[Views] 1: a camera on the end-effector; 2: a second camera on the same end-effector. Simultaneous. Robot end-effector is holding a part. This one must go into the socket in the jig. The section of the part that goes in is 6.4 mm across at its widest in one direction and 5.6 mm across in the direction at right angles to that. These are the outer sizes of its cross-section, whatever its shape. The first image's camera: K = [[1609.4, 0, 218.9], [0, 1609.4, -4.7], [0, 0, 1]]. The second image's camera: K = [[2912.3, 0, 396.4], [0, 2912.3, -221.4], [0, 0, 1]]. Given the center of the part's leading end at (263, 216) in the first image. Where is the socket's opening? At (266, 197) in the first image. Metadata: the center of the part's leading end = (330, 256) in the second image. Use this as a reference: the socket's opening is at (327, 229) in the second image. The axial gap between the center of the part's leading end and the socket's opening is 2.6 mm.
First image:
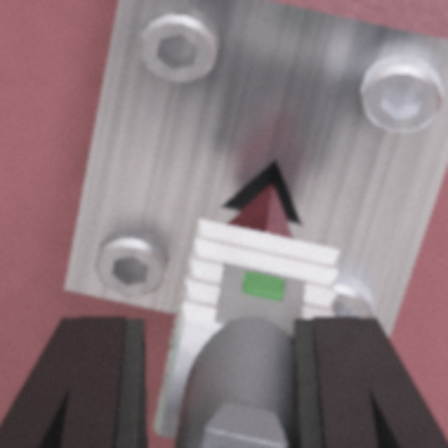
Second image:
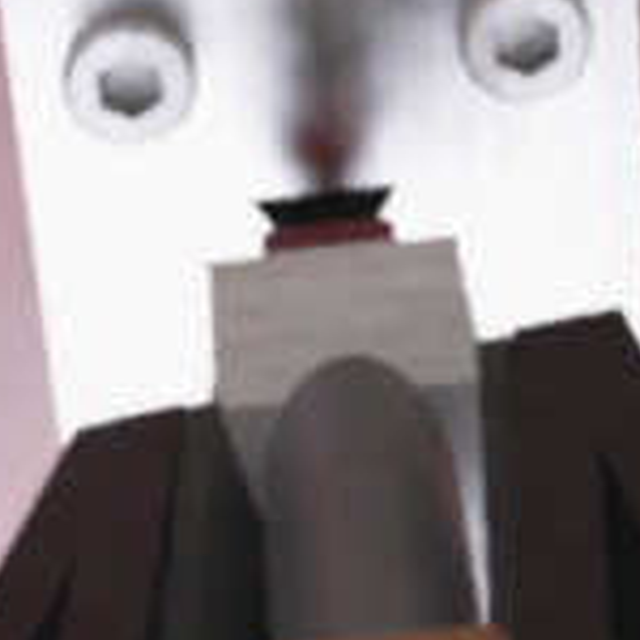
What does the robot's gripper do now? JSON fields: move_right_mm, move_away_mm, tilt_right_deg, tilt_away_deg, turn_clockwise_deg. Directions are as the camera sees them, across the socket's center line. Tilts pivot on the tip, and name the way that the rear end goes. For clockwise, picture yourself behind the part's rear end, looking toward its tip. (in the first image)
{"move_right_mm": 0.0, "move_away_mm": 0.0, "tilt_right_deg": 0, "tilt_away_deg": 0, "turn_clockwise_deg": 0}
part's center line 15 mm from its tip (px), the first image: (247, 336)
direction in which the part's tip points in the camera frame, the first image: [0.11, -0.50, 0.86]
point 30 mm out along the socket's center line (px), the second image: (375, 608)
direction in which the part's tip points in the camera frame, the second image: [-0.08, -0.35, 0.93]
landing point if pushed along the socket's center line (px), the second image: (326, 229)
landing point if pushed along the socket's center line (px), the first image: (266, 197)
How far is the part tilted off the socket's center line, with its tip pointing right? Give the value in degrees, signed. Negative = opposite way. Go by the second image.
0
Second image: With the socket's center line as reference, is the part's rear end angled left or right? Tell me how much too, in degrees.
0°
